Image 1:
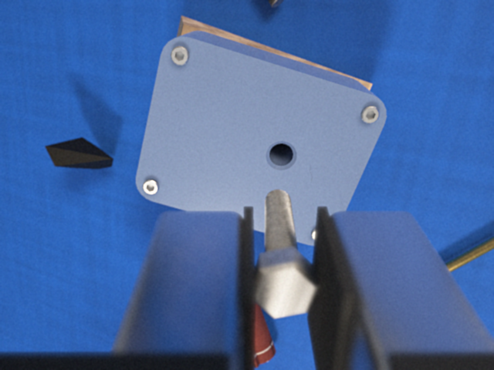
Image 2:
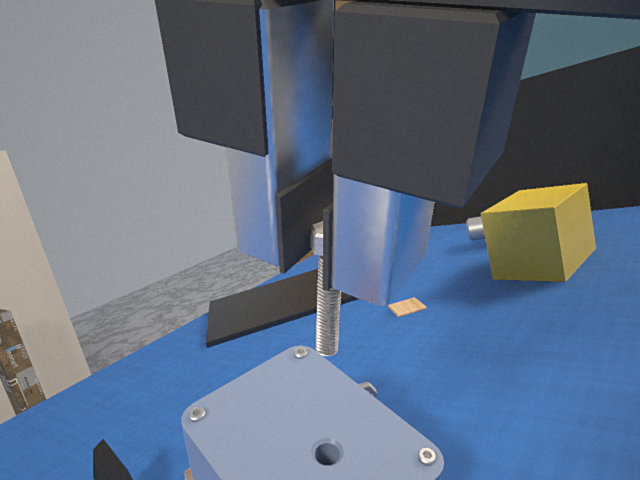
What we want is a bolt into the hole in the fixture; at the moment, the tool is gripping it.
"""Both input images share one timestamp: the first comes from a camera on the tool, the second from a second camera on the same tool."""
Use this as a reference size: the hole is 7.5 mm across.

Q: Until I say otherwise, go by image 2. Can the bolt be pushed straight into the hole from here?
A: No. Swing the bolt's rear end 2° to the near side, pivoting on its tip. Shift the bolt 1 mm right and 3 mm to the near side. Then guide it straight in.
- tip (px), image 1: (277, 200)
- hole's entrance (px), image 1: (281, 155)
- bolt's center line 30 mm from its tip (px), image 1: (283, 273)
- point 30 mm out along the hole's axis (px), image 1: (285, 197)
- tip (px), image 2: (326, 349)
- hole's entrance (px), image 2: (327, 451)
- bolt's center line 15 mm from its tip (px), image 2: (328, 301)
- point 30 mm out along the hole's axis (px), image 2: (329, 376)
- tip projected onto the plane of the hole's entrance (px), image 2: (324, 442)
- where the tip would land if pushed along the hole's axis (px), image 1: (274, 149)
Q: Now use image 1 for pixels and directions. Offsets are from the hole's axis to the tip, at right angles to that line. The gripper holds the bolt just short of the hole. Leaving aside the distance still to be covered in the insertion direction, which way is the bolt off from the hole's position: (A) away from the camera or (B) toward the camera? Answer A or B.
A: B
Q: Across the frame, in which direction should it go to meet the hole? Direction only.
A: right
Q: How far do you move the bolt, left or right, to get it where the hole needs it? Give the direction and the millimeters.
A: 2 mm right
